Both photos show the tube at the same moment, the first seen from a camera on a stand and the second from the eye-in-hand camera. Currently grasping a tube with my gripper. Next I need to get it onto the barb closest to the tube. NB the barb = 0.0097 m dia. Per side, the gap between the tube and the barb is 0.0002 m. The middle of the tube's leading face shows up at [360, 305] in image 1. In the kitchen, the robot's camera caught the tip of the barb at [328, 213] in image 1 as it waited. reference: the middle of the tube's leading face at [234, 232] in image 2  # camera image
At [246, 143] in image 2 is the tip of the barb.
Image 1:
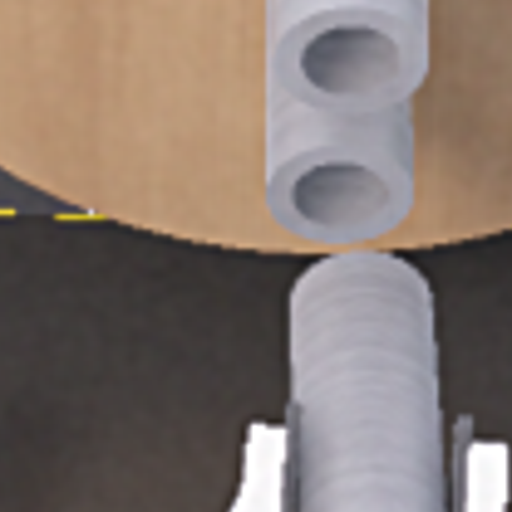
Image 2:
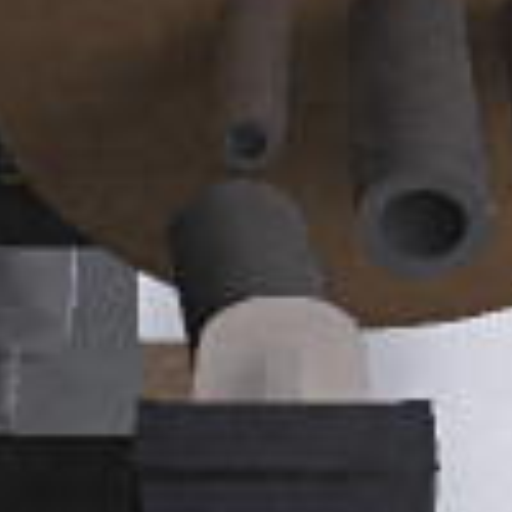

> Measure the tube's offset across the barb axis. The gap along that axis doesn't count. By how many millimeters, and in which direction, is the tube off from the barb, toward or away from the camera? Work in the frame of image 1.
1.2 mm away from the camera
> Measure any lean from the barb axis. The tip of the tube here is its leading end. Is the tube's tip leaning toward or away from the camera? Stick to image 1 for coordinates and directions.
It's leaning away from the camera.
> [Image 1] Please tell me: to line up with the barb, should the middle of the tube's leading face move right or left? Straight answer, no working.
left
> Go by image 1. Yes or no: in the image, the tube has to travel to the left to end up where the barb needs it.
Yes
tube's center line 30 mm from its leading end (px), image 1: [370, 485]
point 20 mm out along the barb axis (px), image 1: [329, 351]
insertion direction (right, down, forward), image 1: [0.02, -0.83, 0.55]
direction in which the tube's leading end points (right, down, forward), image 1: [0.00, -0.71, 0.70]
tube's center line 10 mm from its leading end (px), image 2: [248, 290]
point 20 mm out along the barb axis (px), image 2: [240, 251]
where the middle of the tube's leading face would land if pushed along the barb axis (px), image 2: [238, 166]
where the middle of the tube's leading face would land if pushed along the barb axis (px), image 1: [359, 220]
